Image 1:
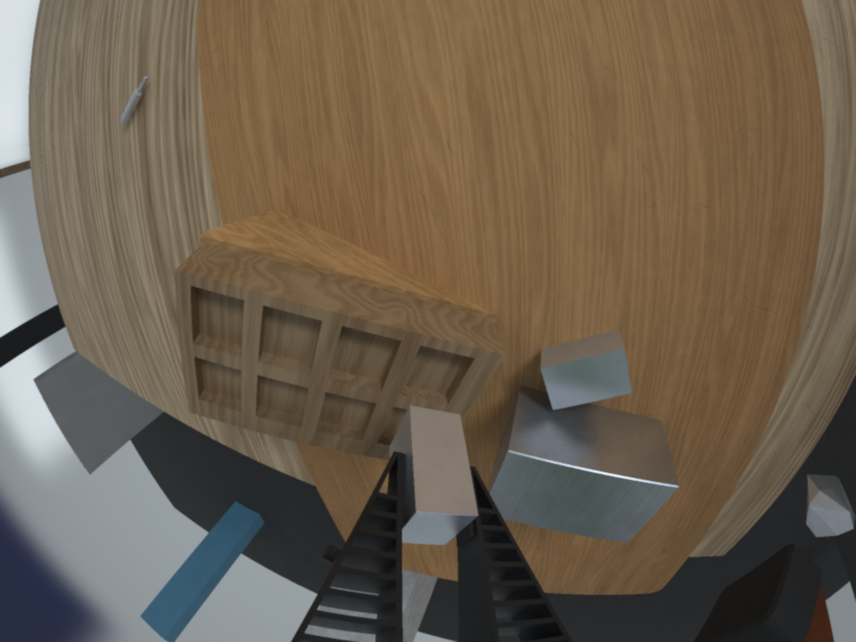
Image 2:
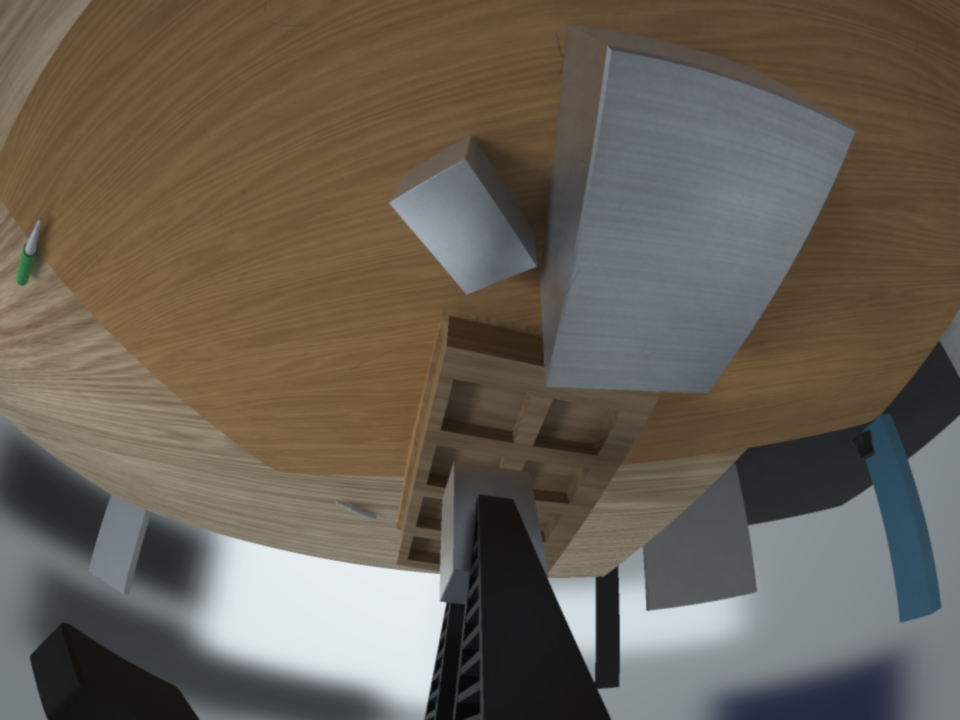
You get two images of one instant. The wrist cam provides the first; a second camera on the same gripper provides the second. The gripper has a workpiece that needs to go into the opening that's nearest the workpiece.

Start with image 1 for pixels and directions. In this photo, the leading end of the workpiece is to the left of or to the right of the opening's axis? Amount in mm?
7 mm left
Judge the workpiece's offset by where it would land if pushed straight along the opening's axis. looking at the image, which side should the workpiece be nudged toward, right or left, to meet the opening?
right
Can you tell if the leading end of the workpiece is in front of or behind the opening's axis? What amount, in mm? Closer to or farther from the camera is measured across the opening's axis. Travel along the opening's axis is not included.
3 mm in front
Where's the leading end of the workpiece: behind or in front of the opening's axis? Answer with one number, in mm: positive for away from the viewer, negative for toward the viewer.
-3
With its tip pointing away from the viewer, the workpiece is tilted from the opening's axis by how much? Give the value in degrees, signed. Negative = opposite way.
0
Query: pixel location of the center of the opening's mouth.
[435, 377]
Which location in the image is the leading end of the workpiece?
[423, 430]
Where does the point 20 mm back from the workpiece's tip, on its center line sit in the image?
[427, 474]
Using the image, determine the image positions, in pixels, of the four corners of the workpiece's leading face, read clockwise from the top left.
[409, 404], [460, 414], [435, 452], [389, 445]
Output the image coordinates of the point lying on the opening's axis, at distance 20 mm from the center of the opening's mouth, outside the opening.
[439, 410]
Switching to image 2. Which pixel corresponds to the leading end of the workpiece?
[484, 485]
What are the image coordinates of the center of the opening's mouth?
[485, 413]
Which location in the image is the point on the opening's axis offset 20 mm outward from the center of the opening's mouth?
[488, 445]
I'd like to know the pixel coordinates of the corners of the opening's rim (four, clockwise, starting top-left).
[453, 379], [533, 394], [514, 443], [440, 430]
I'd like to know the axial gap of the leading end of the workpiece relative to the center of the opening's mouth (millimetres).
33
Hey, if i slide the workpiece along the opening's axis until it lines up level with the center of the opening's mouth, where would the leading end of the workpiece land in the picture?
[481, 428]
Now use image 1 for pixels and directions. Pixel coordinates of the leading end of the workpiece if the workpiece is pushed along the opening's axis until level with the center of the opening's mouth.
[418, 374]
